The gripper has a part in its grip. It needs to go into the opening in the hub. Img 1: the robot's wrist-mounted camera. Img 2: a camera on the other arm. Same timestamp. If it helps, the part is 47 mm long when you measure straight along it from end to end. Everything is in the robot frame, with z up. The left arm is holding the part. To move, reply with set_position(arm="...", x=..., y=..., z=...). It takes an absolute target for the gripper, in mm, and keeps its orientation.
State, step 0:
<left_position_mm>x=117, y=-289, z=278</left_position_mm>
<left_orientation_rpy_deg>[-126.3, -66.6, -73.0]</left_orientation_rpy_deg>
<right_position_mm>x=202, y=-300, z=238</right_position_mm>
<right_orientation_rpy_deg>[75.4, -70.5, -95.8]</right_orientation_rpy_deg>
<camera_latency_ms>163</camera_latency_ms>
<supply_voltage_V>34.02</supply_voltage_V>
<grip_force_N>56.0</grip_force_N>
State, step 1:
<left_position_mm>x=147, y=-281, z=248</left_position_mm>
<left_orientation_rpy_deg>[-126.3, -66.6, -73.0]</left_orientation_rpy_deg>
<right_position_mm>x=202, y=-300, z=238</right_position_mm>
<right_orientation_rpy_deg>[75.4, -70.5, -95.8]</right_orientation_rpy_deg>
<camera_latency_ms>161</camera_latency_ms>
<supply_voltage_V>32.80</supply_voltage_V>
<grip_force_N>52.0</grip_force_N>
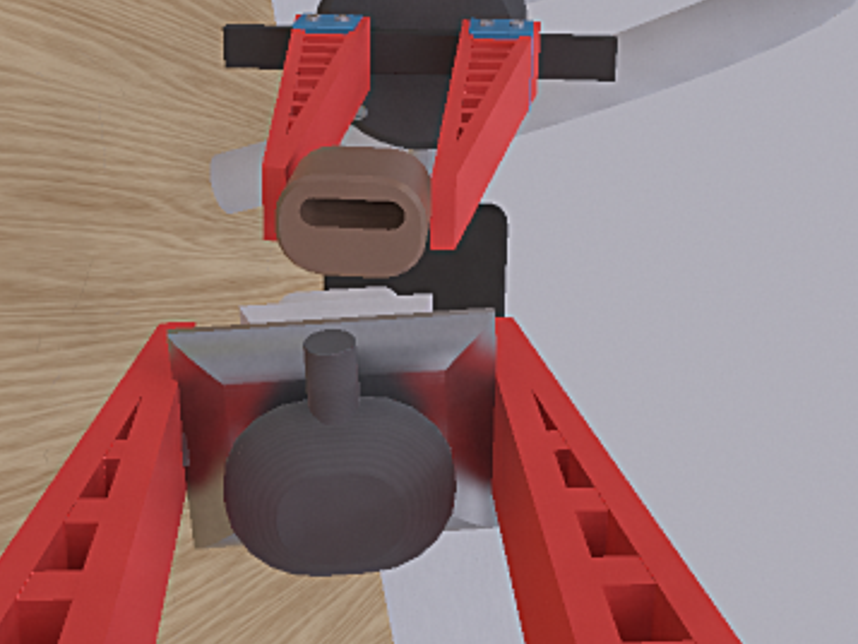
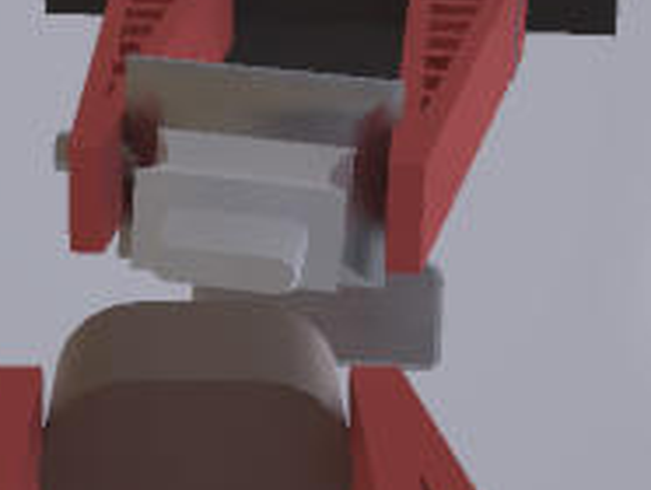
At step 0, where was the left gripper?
x=117, y=-289, z=278
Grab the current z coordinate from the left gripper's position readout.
248
